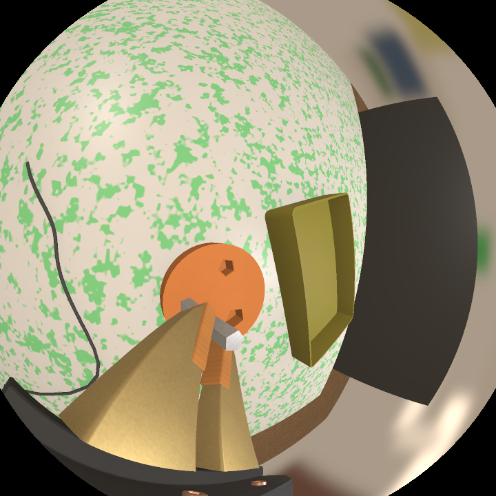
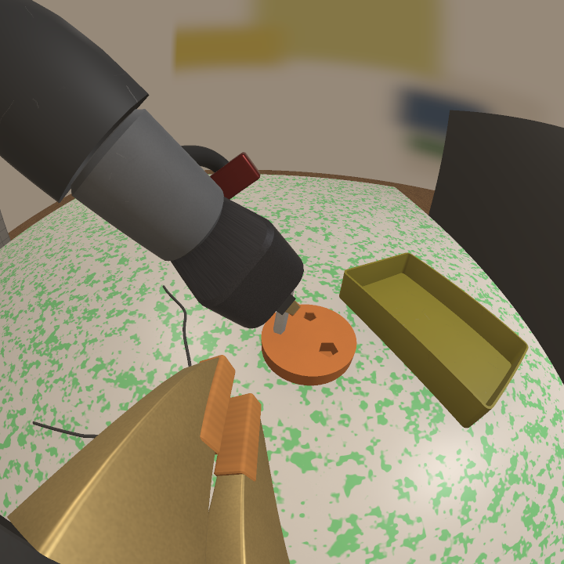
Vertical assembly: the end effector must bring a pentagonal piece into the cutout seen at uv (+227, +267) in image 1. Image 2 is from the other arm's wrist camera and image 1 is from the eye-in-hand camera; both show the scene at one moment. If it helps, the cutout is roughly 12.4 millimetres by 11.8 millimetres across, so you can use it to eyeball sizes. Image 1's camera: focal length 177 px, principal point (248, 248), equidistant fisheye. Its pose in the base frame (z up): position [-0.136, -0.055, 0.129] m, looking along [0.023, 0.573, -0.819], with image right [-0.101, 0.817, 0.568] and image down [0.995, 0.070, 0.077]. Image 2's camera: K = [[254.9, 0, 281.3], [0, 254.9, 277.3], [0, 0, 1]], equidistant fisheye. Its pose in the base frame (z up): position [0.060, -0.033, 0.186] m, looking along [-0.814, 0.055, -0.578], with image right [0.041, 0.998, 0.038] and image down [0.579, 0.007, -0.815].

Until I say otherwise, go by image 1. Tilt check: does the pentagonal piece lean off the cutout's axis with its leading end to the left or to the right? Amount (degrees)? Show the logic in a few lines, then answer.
Leading end at (187, 305)
50 mm back along its center line: (232, 340)
If it were straight, that would be at (220, 346)
The difference has a component of 13.1 px to the right
At about 2.16 px/mm, that's 13.1 / 2.16 = 6.1 mm
Its back end leans asin(6.1 / 50) = 7° that way, so its leading end points to the left
Answer: left, 7°
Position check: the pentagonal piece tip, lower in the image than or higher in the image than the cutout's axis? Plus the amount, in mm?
lower, 20.7 mm
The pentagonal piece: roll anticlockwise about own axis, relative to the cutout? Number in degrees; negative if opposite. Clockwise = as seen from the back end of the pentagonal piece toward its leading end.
+21
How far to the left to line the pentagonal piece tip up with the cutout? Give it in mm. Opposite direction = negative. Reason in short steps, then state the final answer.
Leading end at (187, 305), cutout at (227, 267)
Gap along the axis ≈ 6.9 mm
Pushed straight in, it lands at (184, 301)
Its miss has a component of 45.1 px to the left
Scale that way ≈ 1.32 px/mm
Offset = 45.1 / 1.32 = 34.2 mm
Answer: -34.2
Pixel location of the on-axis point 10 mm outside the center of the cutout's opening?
(233, 270)
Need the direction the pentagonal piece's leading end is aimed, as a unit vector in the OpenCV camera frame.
[-0.66, -0.05, 0.75]
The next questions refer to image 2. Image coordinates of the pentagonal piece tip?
(278, 330)
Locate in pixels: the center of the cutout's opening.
(309, 316)
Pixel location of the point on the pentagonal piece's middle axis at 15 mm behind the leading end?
(281, 317)
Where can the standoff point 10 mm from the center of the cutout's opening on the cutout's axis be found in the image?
(310, 308)
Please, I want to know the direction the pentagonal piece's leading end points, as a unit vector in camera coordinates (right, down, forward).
[-0.15, 0.83, 0.54]
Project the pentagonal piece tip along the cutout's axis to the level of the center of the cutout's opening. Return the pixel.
(278, 335)
